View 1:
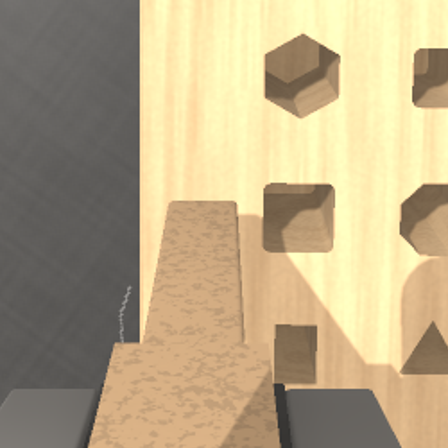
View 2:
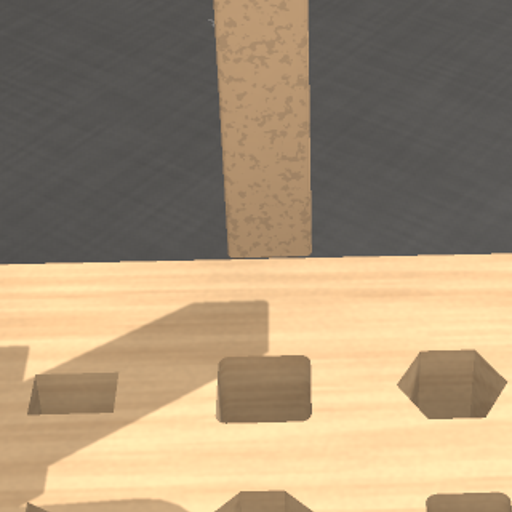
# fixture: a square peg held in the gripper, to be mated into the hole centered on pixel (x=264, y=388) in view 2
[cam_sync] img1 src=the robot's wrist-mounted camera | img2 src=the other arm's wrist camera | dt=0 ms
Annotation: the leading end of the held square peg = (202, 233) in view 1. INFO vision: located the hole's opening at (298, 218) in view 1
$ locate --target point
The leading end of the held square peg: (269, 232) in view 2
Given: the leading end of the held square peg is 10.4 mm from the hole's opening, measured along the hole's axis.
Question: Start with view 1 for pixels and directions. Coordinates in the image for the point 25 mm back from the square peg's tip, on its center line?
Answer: (198, 305)
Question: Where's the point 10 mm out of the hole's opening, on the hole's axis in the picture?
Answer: (303, 240)
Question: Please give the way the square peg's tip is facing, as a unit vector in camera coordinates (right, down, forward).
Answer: [-0.01, -0.14, 0.99]
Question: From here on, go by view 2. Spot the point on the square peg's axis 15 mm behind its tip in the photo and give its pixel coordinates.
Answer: (265, 116)
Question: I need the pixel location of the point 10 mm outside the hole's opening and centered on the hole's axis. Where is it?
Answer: (261, 315)
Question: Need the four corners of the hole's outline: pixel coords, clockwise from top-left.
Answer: (218, 357), (310, 354), (311, 421), (215, 423)
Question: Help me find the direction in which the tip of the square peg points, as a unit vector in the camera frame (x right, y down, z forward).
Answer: [-0.01, 0.82, 0.58]
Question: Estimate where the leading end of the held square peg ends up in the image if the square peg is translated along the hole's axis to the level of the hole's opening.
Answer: (272, 306)
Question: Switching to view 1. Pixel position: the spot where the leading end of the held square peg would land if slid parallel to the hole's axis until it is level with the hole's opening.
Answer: (204, 211)
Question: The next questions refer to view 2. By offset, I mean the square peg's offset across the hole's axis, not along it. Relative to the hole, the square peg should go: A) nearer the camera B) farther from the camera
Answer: A
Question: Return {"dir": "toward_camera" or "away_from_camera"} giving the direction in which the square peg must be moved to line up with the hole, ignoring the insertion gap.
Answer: {"dir": "toward_camera"}
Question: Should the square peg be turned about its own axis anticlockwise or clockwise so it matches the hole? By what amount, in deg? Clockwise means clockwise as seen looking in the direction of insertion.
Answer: 1° clockwise
